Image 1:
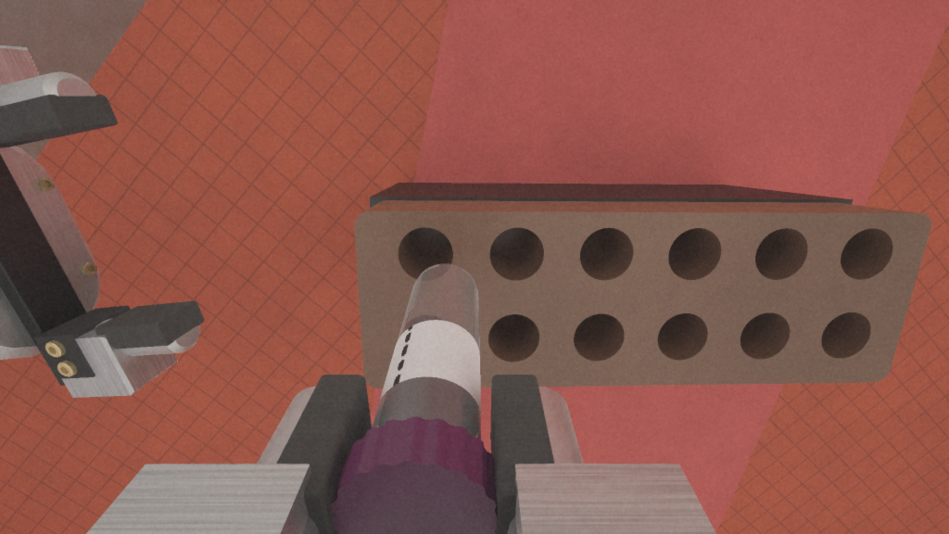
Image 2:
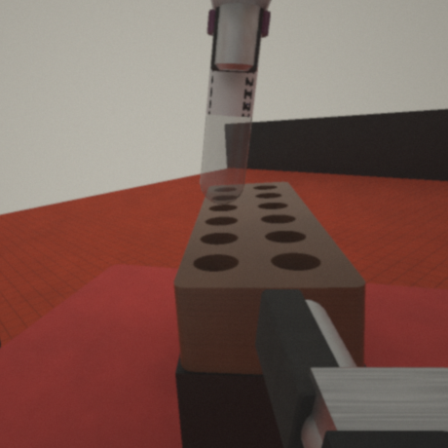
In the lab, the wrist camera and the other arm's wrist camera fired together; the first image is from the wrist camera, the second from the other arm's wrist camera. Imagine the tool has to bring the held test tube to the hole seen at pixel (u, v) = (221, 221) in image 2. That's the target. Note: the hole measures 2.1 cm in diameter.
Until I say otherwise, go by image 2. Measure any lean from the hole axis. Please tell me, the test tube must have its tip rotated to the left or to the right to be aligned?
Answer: To the right.
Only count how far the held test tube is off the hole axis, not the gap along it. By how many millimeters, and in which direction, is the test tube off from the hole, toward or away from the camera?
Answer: 61.5 mm toward the camera
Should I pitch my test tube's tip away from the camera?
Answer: No.
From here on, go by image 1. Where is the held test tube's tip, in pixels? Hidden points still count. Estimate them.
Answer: (447, 282)
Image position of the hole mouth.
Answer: (606, 254)
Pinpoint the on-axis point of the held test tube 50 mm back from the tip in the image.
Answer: (433, 383)
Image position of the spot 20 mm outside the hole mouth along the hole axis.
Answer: (626, 267)
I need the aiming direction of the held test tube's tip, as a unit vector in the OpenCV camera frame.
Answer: [0.00, -0.41, 0.91]
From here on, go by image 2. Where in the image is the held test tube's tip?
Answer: (220, 203)
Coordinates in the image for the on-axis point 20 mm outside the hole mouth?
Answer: (219, 190)
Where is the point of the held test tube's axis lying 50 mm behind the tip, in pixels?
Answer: (231, 92)
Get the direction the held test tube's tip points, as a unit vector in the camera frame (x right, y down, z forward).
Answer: [-0.06, 0.96, 0.26]
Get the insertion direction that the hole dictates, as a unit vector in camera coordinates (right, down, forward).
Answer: [0.09, 0.98, 0.19]
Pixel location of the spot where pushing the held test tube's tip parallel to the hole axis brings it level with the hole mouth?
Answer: (223, 255)
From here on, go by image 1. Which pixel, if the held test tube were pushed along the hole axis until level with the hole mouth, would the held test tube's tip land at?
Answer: (448, 262)
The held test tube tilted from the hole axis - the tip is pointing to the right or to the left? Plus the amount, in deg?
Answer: right, 2°
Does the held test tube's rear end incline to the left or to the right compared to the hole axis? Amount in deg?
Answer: left, 2°
